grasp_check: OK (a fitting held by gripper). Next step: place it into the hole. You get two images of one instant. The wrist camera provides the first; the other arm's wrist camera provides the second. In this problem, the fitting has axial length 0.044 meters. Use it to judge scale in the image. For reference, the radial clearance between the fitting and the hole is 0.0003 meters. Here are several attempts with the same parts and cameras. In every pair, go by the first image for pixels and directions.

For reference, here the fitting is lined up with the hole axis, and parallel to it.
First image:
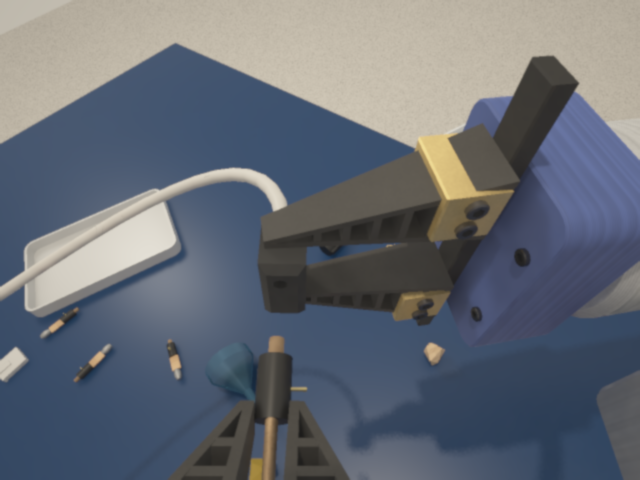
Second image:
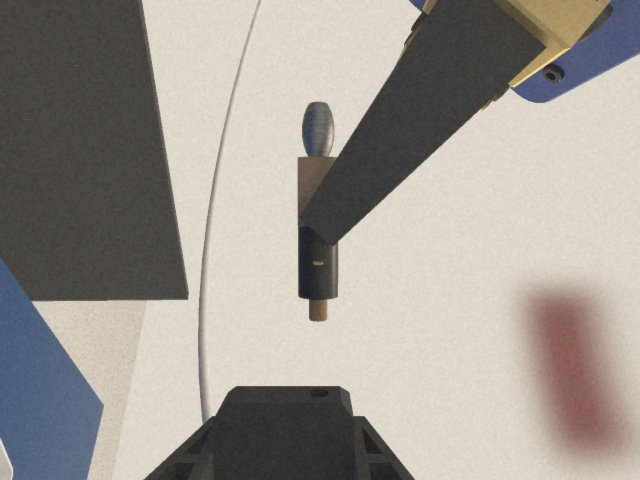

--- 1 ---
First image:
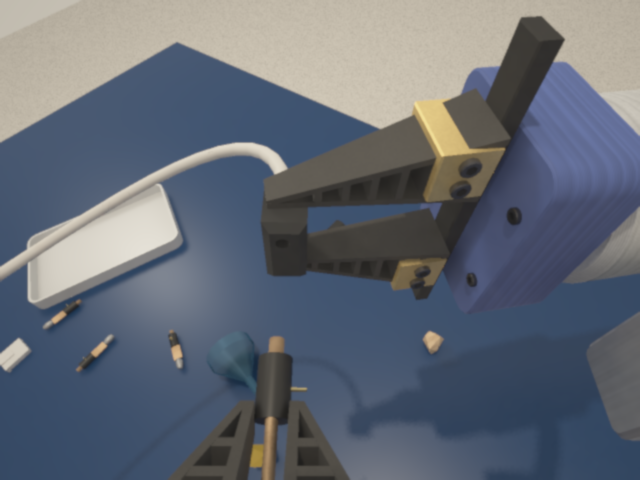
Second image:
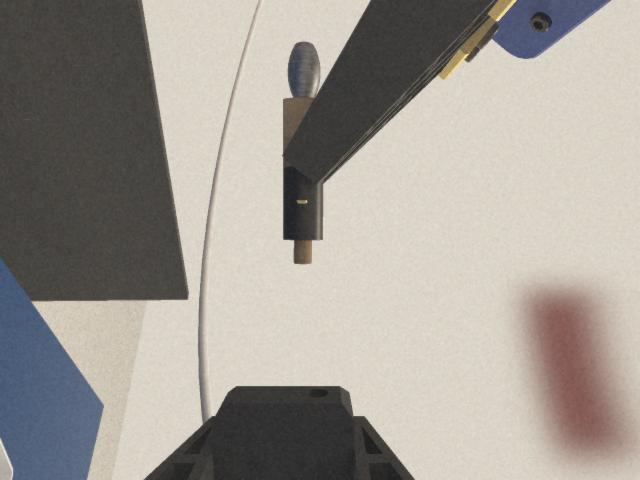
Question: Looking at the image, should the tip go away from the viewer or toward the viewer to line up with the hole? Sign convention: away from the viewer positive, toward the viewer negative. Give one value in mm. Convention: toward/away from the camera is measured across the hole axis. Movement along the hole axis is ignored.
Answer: -3.2

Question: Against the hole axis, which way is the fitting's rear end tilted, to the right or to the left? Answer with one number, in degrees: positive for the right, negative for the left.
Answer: 0

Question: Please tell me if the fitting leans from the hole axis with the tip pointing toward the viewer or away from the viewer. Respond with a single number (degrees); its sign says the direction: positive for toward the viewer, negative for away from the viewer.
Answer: 0
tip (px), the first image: [277, 339]
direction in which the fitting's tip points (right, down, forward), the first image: [0.00, -0.80, 0.60]

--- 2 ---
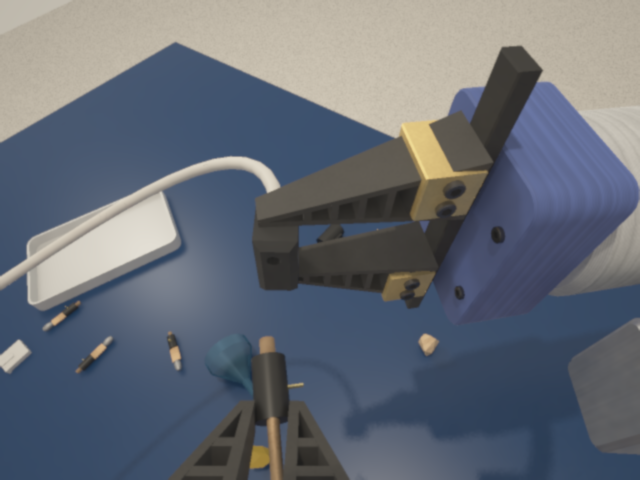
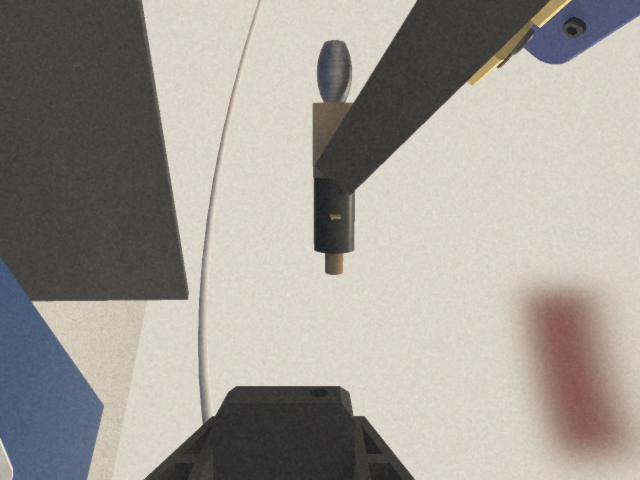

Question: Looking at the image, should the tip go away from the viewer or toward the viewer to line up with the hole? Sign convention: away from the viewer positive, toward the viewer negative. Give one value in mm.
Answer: 3.3

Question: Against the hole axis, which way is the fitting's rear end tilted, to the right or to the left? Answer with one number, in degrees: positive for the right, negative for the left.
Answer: 8
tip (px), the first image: [266, 339]
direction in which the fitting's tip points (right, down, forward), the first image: [-0.15, -0.81, 0.57]

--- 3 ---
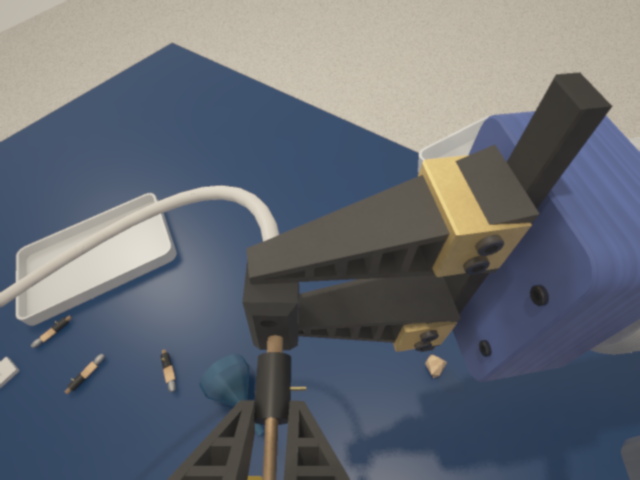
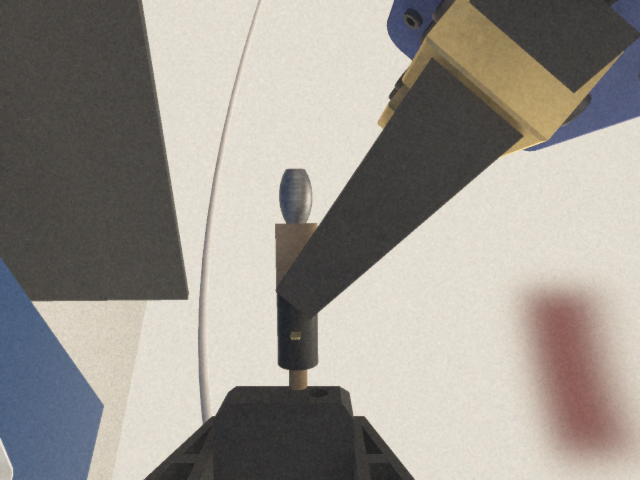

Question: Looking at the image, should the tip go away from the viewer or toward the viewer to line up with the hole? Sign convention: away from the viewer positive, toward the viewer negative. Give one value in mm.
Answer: -3.9

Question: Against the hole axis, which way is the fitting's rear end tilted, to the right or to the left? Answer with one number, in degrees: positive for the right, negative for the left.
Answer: 1

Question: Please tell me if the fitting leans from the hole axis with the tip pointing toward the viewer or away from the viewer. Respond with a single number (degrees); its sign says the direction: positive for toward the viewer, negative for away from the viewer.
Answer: 0
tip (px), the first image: [275, 338]
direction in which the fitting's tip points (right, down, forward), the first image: [-0.02, -0.82, 0.57]

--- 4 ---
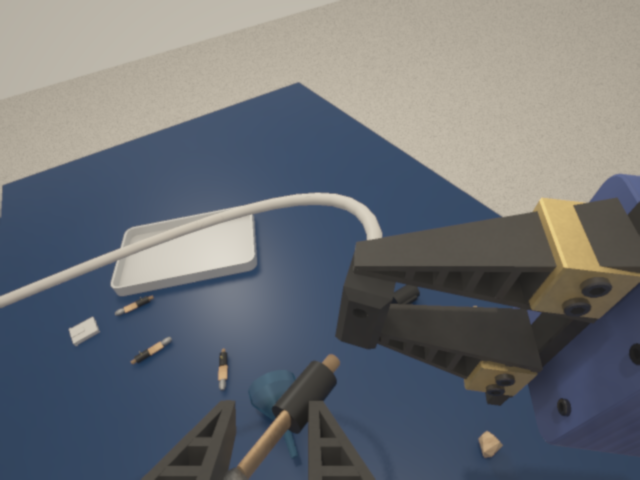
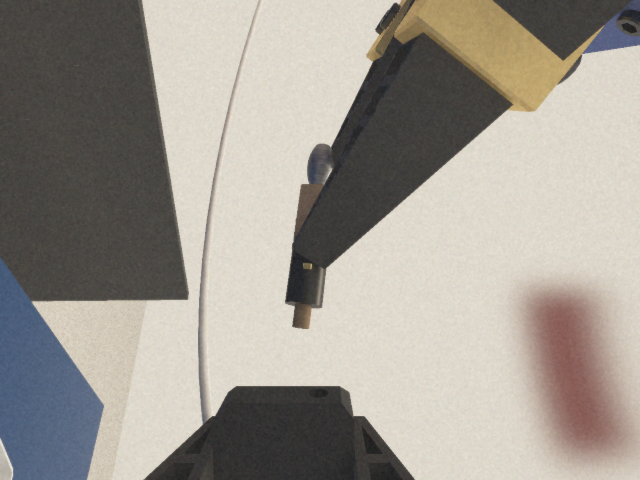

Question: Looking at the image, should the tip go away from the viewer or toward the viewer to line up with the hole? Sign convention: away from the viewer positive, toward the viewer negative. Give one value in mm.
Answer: -3.9

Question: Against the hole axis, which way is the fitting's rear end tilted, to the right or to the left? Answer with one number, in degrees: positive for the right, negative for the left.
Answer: -20

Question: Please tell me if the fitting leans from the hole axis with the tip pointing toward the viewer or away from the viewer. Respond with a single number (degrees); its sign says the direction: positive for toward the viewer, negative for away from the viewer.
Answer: -6
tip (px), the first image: [334, 359]
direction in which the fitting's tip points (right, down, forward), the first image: [0.58, -0.50, 0.64]

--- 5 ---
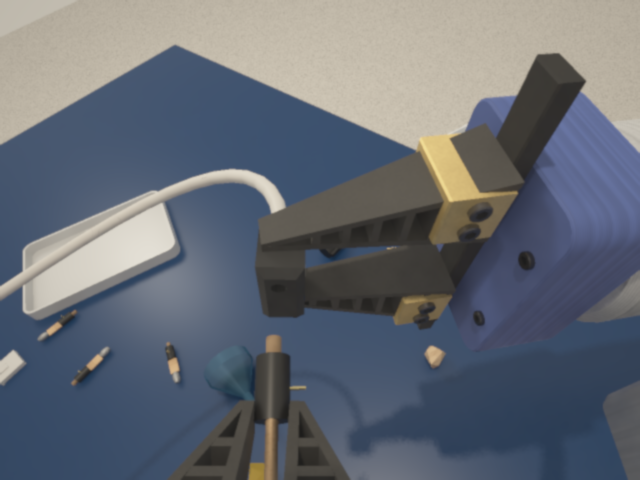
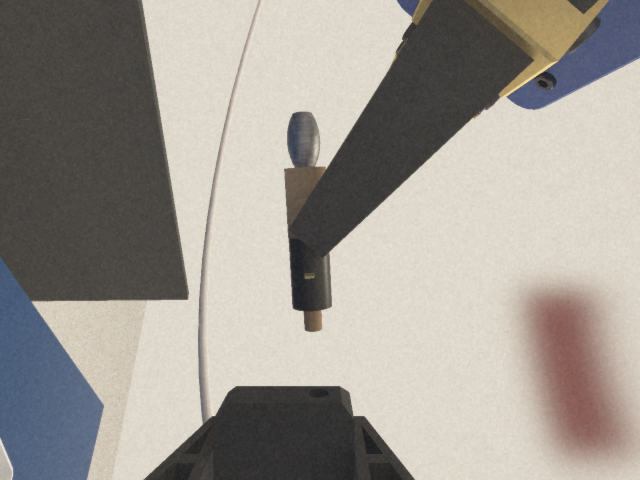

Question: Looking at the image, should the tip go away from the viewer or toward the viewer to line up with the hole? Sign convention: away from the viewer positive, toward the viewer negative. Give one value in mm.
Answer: -1.0

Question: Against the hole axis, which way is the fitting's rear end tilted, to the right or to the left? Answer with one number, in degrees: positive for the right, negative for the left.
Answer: 3

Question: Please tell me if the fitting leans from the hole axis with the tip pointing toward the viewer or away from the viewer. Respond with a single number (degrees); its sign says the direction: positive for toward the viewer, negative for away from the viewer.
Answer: 3
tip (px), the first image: [273, 337]
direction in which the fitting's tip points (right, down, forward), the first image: [-0.04, -0.84, 0.54]
